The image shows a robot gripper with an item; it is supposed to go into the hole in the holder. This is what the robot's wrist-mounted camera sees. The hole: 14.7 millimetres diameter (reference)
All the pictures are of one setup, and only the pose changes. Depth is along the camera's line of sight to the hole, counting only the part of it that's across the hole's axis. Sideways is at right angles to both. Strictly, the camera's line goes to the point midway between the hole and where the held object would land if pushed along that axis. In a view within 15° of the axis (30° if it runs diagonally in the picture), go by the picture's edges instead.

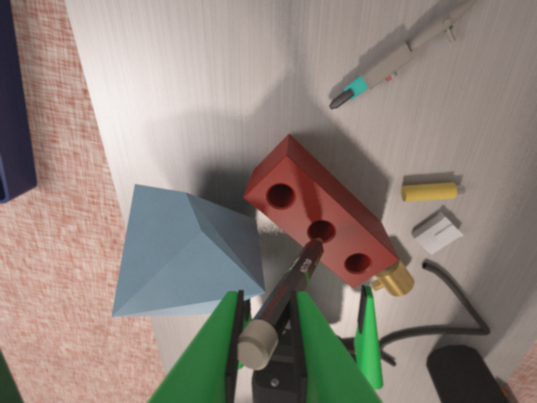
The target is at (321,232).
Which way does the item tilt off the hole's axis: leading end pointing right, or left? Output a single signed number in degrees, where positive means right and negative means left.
+13.4
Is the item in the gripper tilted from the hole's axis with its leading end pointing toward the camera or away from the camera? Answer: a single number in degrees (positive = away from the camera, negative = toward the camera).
+17.2
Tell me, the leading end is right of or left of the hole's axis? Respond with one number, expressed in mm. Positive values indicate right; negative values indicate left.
-0.9
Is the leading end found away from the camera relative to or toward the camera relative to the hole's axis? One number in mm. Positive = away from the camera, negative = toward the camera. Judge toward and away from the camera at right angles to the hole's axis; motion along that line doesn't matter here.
+3.6
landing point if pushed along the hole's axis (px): (320,237)
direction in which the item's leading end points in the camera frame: [0.37, -0.21, 0.91]

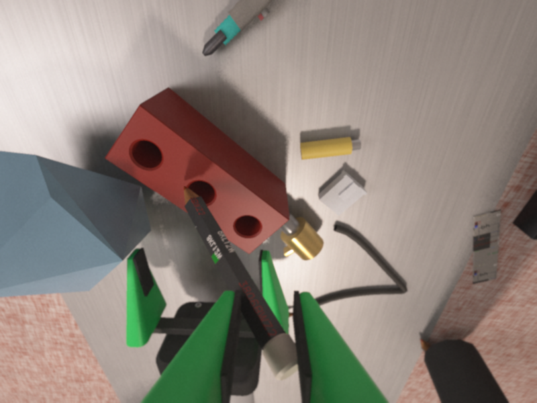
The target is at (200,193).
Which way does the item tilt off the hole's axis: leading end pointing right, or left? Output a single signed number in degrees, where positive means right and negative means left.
-32.6
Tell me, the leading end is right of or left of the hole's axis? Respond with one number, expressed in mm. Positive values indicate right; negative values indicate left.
-9.0
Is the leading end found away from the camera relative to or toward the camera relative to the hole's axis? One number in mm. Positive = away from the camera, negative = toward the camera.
-1.8
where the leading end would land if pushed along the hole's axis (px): (185,183)
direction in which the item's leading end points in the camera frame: [-0.51, -0.60, 0.62]

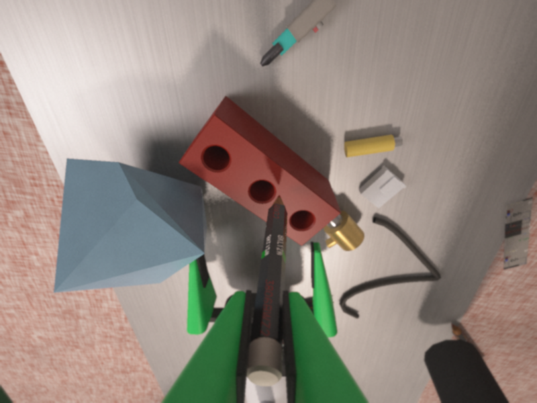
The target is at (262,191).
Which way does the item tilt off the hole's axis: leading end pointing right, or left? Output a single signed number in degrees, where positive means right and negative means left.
+4.1
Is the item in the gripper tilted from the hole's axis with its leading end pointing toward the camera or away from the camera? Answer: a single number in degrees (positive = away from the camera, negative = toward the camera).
-0.4
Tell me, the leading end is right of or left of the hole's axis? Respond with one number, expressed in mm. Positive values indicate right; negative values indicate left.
+9.8
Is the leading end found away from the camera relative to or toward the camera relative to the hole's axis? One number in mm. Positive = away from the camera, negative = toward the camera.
-0.7
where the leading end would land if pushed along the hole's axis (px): (279,190)
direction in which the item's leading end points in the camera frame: [0.08, -0.54, 0.84]

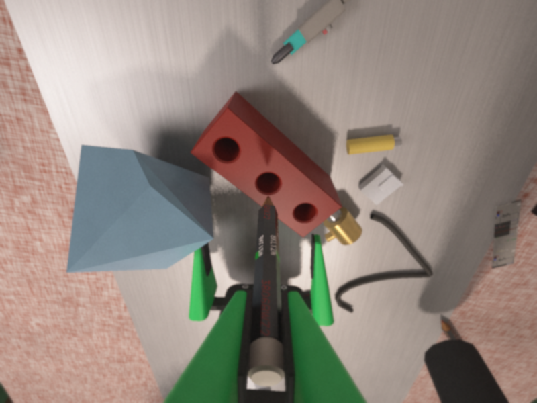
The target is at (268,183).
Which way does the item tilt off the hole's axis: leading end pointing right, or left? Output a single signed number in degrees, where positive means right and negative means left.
0.0
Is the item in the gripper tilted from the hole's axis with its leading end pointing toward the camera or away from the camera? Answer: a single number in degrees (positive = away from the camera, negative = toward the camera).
0.0
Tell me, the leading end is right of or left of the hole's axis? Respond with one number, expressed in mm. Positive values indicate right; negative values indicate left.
0.0
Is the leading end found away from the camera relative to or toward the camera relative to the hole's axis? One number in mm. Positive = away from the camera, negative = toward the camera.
0.0
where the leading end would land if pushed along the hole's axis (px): (268,183)
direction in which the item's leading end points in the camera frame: [0.01, -0.53, 0.85]

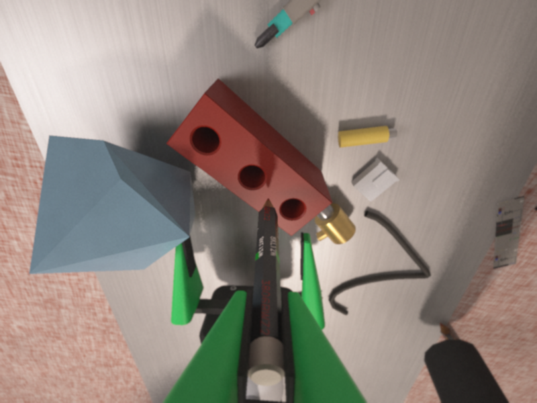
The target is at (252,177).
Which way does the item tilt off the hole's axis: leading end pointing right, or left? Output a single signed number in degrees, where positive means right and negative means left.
+0.1
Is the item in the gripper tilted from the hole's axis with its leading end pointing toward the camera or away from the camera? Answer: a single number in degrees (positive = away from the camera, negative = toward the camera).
+1.1
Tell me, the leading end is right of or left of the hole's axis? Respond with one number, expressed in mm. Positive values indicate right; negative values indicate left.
+9.8
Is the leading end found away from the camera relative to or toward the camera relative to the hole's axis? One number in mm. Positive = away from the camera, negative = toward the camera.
+10.0
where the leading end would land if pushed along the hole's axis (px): (268,193)
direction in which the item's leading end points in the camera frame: [0.01, -0.52, 0.86]

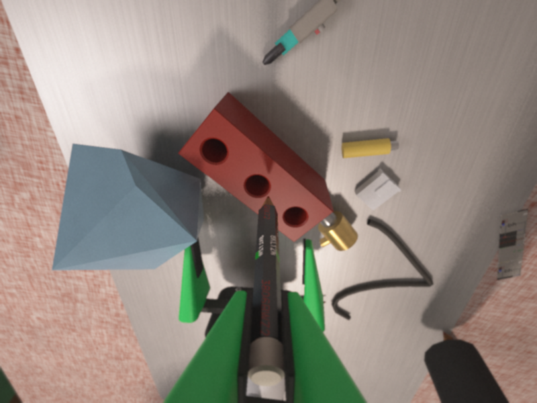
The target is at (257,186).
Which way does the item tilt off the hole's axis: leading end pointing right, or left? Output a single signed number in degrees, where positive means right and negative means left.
-2.7
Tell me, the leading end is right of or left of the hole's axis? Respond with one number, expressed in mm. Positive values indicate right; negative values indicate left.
+7.2
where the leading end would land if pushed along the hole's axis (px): (269,187)
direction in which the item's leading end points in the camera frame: [0.01, -0.53, 0.85]

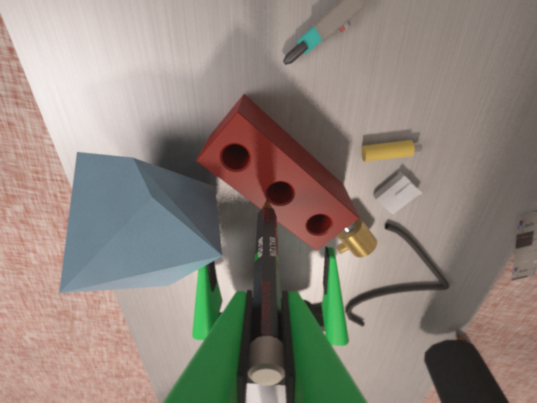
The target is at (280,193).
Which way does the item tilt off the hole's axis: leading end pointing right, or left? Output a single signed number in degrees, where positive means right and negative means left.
-0.3
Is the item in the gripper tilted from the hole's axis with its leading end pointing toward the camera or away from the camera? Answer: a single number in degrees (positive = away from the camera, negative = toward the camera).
+1.2
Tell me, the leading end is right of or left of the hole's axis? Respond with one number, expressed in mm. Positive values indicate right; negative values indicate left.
-7.5
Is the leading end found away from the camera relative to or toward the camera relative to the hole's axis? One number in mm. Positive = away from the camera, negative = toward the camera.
+3.9
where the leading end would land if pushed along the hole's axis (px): (267,200)
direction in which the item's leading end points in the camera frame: [0.00, -0.51, 0.86]

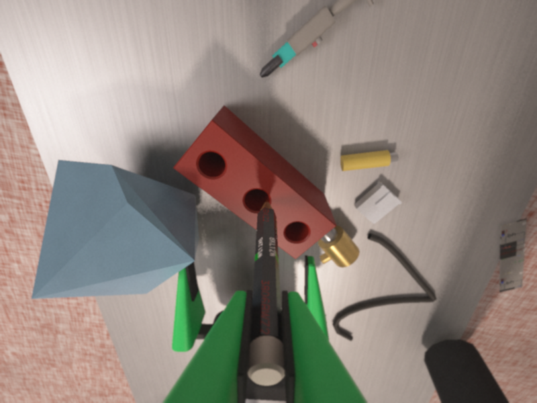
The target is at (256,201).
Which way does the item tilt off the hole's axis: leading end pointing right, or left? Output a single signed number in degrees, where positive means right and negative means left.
-0.6
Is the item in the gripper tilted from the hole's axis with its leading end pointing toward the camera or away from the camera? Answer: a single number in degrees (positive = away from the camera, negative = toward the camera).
-2.0
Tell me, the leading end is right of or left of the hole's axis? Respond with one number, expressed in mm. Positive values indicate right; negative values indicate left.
+5.7
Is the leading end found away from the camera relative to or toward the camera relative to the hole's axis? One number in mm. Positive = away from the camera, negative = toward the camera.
-0.5
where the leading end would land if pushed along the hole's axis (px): (267,200)
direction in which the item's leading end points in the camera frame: [0.00, -0.50, 0.87]
